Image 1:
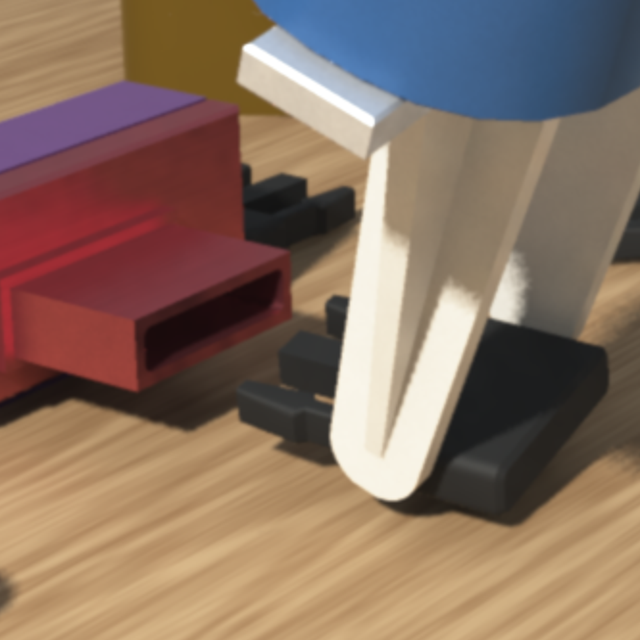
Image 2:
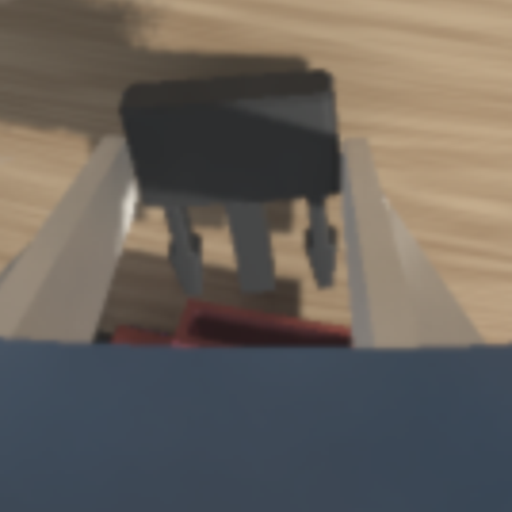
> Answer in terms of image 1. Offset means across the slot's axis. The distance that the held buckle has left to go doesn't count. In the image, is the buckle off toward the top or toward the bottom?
Bottom

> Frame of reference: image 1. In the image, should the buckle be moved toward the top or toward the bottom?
Top

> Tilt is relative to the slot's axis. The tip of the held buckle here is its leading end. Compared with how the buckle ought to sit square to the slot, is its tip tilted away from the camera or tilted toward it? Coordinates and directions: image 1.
Toward it

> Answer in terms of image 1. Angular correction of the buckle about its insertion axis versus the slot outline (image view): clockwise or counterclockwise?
clockwise

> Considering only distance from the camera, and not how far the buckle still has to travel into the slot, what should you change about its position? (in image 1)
Move it closer to the camera

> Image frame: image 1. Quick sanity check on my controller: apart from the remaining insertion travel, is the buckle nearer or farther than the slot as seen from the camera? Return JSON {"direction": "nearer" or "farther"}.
{"direction": "farther"}
